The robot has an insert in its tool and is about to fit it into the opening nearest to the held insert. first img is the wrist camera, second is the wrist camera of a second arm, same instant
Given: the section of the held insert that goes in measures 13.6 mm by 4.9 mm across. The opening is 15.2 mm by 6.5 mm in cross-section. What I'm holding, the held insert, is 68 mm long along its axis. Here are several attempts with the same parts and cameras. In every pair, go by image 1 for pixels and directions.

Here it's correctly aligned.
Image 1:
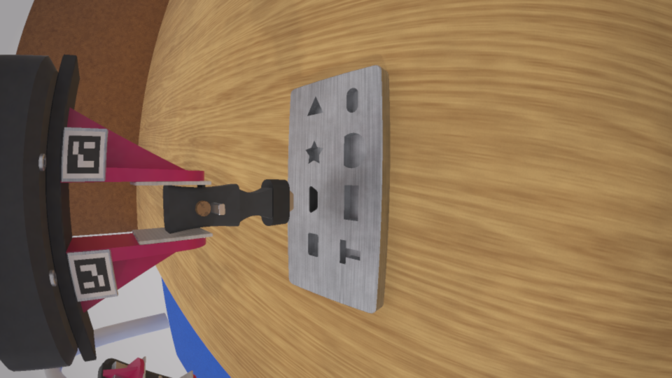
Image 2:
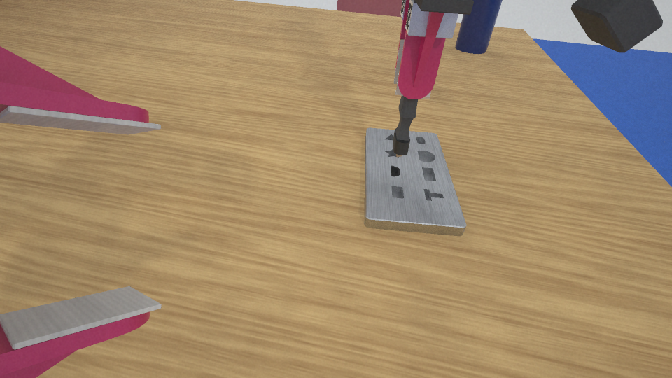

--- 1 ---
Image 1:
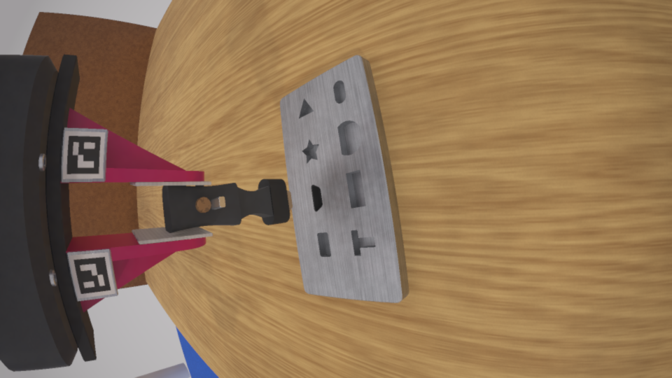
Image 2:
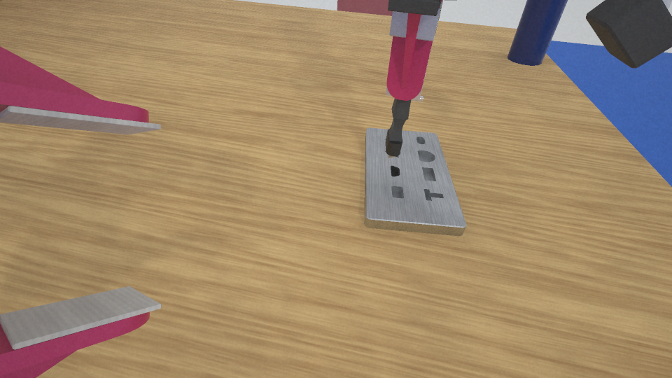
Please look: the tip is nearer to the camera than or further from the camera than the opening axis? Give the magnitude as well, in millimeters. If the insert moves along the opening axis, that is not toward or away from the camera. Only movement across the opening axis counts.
Further, 6 mm
